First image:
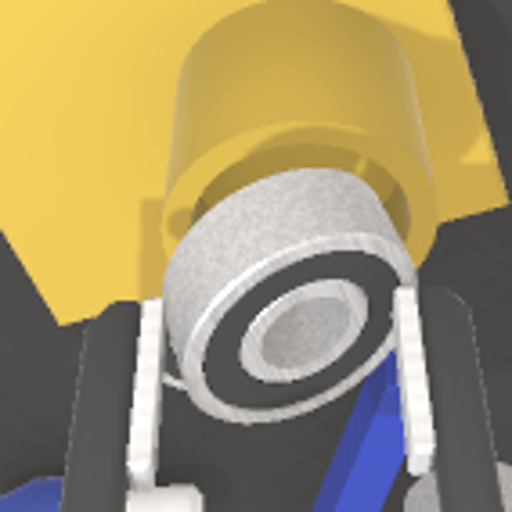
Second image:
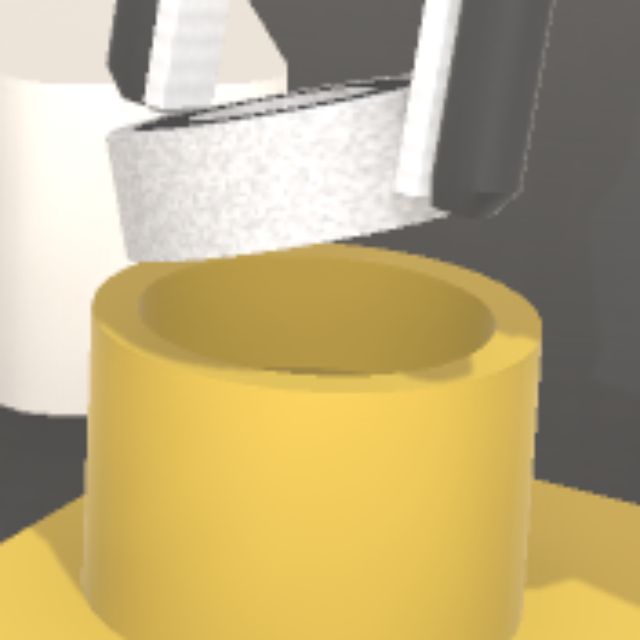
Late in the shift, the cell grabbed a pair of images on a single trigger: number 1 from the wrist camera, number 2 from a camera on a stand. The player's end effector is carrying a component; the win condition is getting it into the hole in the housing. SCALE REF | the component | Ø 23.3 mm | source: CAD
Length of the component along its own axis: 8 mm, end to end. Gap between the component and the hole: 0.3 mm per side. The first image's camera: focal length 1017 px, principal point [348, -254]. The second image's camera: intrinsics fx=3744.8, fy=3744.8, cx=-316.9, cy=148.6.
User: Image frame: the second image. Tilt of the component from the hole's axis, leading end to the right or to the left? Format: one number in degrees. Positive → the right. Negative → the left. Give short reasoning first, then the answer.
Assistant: Leading end at [302, 228]
10 mm back along its center line: [276, 78]
If it were straight, that would be at [309, 82]
The difference has a component of 33.8 px to the left
At about 15.52 px/mm, that's 33.8 / 15.52 = 2.2 mm
Its rear end leans asin(2.2 / 10) = 13° that way, so its leading end points to the right
Answer: +13
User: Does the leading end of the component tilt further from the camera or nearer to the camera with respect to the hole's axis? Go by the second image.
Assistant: nearer
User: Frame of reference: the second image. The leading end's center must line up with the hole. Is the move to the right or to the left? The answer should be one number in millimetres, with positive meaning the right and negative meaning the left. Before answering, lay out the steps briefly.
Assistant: Leading end at [302, 228], hole at [315, 313]
Gap along the axis ≈ 7.6 mm
Pushed straight in, it lands at [297, 336]
Its miss has a component of 17.0 px to the left
Scale that way ≈ 15.15 px/mm
Offset = 17.0 / 15.15 = 1.1 mm
Answer: +1.1
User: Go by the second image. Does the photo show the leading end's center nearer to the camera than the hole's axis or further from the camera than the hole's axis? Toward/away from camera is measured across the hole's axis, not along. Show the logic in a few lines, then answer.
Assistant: The second image: leading end at [302, 228], hole at [315, 313]
The first image: leading end at [277, 260], hole at [301, 227]
Let g be the gap along the axis, d the offset away from the second image's camera, and s the offset to the right in the second image
s ≈ -1.1 mm
In the second image it looks 5.5 mm out along the axis: 0.94 g + 0.34 d = 5.5
In the first image it looks -2.5 mm across the axis (right is positive): 0.68 d - 0.73 s = -2.5
Solving: g = 7.6 mm, d = -4.9 mm
Answer: nearer
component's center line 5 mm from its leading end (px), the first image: [294, 302]
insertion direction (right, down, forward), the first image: [-0.08, -0.40, 0.91]
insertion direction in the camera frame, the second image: [0.00, 0.95, 0.30]
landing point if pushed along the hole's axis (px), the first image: [276, 199]
